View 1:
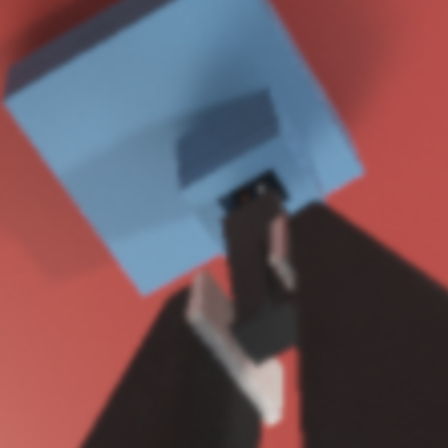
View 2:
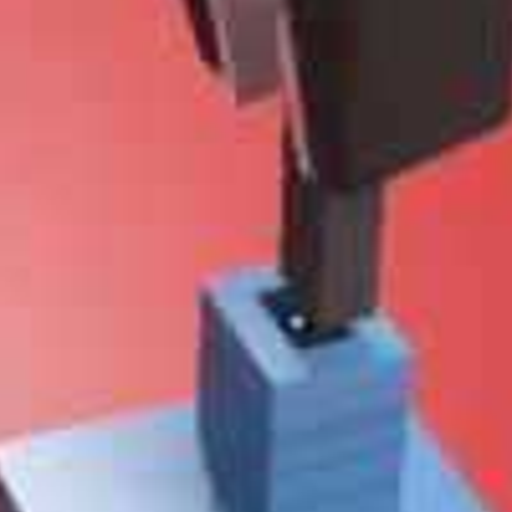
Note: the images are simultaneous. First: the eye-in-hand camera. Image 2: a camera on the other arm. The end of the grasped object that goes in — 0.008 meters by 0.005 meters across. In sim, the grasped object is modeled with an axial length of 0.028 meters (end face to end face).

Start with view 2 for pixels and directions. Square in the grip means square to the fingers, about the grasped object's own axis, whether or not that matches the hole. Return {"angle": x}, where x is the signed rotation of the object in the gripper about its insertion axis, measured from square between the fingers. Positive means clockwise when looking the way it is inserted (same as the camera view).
{"angle": 6}
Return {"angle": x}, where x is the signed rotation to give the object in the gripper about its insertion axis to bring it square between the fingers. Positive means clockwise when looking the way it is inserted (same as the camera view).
{"angle": -6}
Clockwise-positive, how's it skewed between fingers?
+6°
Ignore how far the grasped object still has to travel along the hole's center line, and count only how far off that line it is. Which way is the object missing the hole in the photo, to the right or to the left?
It's missing it to the right.
